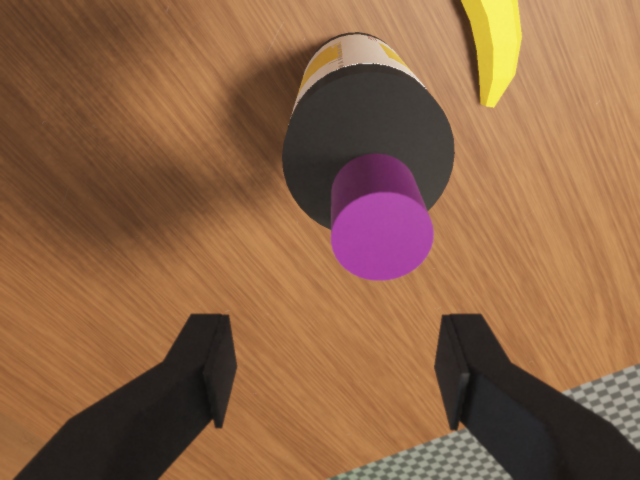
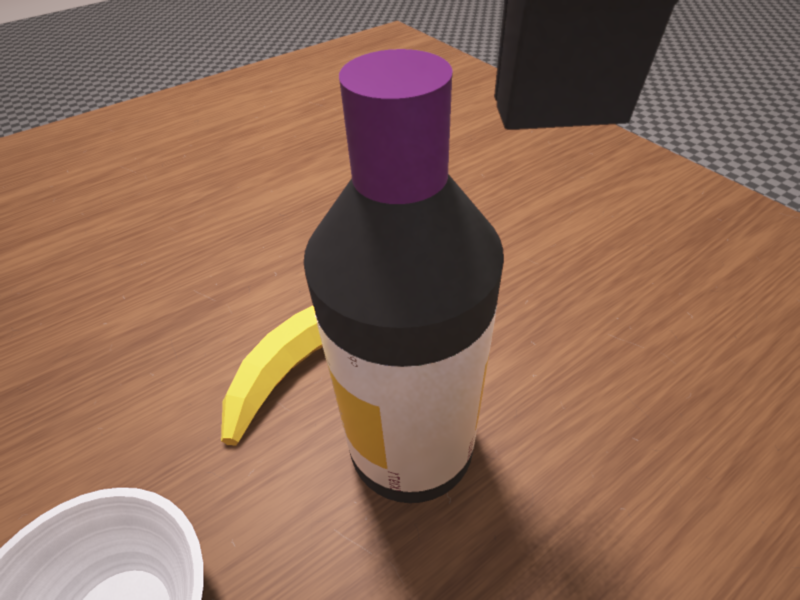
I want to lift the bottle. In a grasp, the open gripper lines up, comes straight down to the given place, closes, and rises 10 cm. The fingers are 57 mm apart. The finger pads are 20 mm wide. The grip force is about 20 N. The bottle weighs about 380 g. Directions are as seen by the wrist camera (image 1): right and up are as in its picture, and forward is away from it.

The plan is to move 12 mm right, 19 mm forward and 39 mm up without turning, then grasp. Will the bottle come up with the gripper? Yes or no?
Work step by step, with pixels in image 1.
Open fingertips: [281, 208] and [458, 207]
Their height above the table: 173 mm
Way in: clear.
The fingers overlap it by 24 mm from their tips.
Width at the pads: 27 mm
Once gripped, the pads press on it head-on.
Weight: about 380 g
Center of mass: [359, 121], 3 mm horizontally from the middle of where it's gripped
The pads can hold that.
Answer: Yes

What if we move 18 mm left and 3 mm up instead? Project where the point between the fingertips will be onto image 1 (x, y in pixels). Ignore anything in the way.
[269, 329]

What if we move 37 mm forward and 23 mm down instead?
[331, 381]

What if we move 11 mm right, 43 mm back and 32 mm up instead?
[403, 217]

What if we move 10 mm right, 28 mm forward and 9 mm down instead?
[359, 348]
